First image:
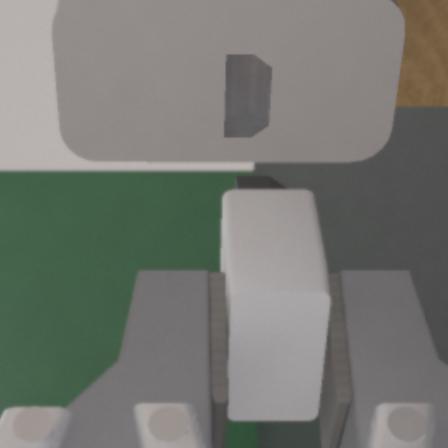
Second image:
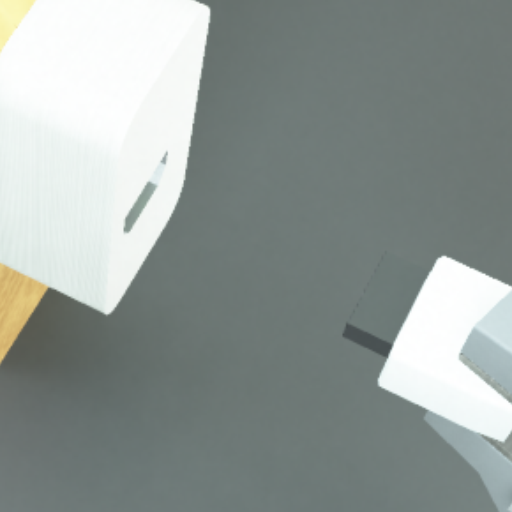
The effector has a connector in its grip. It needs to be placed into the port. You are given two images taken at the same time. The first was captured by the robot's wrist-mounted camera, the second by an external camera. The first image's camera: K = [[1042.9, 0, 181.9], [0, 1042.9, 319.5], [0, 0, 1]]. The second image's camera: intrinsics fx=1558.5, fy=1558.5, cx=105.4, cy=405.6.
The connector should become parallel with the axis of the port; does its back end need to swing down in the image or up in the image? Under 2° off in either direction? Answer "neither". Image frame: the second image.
neither

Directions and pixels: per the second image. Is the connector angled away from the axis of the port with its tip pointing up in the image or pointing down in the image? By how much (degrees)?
0.1° up

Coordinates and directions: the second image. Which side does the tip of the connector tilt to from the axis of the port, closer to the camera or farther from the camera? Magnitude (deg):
0.0°

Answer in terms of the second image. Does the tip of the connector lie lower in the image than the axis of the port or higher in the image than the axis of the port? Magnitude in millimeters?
0.0 mm
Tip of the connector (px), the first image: [261, 221]
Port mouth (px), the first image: [247, 97]
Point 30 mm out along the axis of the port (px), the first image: [257, 182]
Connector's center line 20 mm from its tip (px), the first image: [270, 303]
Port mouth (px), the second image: [145, 196]
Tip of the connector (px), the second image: [361, 297]
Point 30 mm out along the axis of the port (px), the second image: [301, 269]
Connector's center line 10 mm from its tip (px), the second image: [415, 323]
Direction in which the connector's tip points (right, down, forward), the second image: [-0.88, -0.44, 0.17]
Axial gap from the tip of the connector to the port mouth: 41.2 mm
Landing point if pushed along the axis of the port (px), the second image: [145, 196]
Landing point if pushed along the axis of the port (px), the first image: [247, 97]
